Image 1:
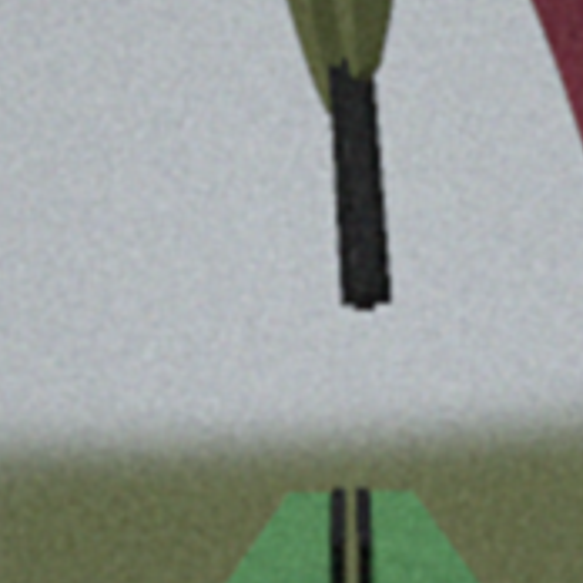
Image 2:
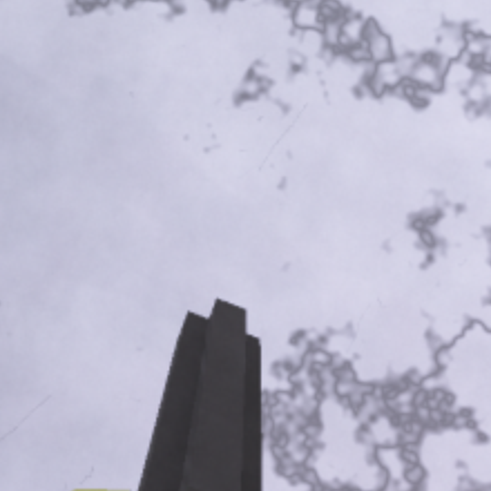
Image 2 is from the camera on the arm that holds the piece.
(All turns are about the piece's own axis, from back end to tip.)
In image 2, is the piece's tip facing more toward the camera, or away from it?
away
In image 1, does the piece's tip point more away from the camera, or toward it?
toward
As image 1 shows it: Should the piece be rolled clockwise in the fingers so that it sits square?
yes
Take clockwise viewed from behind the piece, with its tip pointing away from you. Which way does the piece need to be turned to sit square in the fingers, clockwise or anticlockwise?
anticlockwise
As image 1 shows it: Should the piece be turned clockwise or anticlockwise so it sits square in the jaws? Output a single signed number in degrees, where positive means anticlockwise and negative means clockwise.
-19
